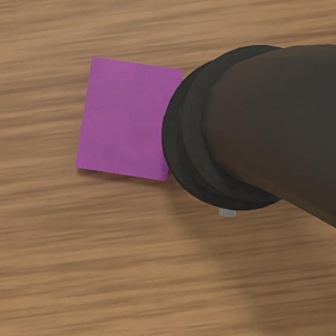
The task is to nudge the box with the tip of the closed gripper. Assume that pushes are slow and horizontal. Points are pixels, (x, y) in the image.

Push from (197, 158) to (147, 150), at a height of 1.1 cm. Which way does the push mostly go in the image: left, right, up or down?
left

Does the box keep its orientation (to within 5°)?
No.
